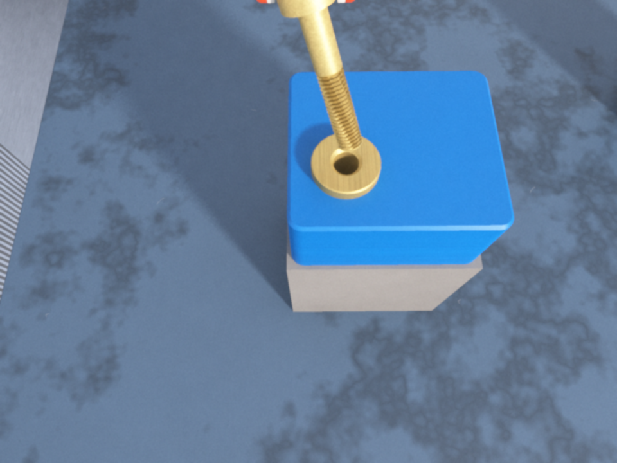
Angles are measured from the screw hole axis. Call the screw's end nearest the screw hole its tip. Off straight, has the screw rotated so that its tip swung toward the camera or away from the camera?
Toward the camera

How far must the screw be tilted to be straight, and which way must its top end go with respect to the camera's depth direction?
19 degrees, top end toward the camera

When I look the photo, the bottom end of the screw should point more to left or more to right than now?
left

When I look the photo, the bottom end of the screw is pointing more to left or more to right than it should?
right

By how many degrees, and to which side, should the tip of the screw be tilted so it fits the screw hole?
20° to the left

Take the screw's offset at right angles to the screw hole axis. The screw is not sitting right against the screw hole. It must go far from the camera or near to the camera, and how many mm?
Far from the camera, by 1.1 mm.

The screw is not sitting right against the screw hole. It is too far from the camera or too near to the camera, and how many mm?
Too near to the camera, by 1.1 mm.

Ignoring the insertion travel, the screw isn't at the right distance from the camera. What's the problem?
It's too close to the camera.
